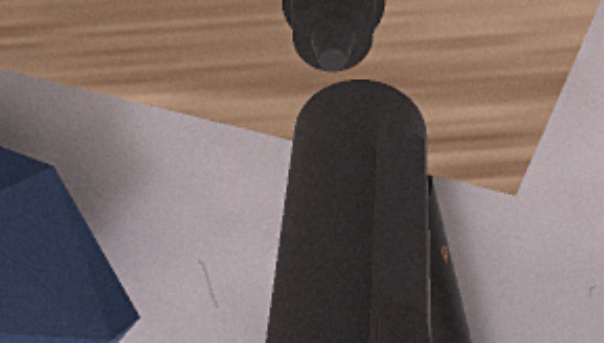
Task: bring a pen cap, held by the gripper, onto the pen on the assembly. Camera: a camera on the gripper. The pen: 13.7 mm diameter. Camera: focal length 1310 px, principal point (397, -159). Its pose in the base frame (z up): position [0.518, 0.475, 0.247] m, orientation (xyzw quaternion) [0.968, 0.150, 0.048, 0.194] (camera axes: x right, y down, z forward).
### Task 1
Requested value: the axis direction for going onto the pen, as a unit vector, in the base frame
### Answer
[0.00, 0.00, -1.00]
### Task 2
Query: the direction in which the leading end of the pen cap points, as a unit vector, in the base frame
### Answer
[0.04, 0.01, -1.00]
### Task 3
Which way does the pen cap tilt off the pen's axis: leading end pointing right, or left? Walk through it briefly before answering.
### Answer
Leading end at (360, 134)
30 mm back along its center line: (351, 289)
If it were straight, that would be at (362, 289)
The difference has a component of 11.1 px left
At about 8.66 px/mm, that's 11.1 / 8.66 = 1.3 mm
Its tail end leans asin(1.3 / 30) = 2° that way, so its leading end points right
Answer: right
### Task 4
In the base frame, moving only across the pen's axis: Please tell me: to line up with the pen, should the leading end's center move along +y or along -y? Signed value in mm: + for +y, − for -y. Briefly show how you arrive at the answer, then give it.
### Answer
Move right ≈ -4.0 mm, along [0.96, 0.29, 0.00]
Move farther from the camera ≈ -0.9 mm, along [0.29, -0.96, 0.00]
y: -4.0 × 0.29 + -0.9 × -0.96 = -0.3 mm
Answer: -0.3
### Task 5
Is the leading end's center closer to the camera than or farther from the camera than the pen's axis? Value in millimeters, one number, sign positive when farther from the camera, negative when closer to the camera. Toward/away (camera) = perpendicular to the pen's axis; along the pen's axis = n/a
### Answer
0.9
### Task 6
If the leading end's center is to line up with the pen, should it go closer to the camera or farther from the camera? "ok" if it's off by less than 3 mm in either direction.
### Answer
ok
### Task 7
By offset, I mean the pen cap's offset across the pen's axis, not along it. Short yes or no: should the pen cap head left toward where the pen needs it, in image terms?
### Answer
Yes
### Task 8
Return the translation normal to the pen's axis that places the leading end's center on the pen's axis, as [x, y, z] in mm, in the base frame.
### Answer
[-4.1, -0.3, 0.0]
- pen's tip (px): (332, 60)
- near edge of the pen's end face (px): (332, 49)
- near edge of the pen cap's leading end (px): (361, 78)
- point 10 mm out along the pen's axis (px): (331, 99)
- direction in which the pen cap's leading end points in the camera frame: [0.01, -0.39, 0.92]
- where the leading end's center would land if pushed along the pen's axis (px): (359, 65)
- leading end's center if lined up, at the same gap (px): (331, 129)
